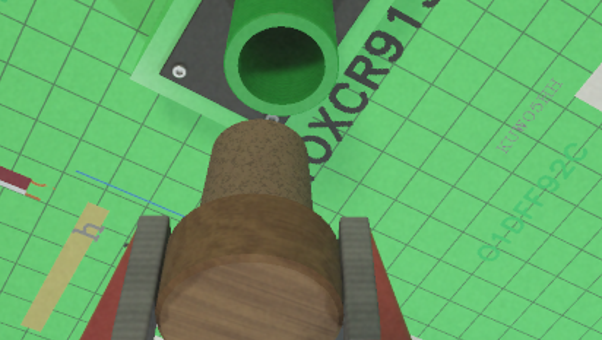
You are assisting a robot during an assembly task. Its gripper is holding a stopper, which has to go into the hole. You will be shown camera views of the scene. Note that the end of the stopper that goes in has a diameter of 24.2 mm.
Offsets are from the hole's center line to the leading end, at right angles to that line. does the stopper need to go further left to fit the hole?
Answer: no
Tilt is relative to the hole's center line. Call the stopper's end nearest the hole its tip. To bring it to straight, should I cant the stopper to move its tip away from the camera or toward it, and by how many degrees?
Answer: Tip away from the camera, 7°
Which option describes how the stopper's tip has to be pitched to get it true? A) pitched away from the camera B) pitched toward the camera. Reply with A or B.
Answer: A
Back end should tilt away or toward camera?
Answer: toward
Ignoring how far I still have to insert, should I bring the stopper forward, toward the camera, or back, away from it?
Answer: I should bring it forward.
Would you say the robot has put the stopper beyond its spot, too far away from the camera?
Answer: Yes
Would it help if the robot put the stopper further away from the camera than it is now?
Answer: No
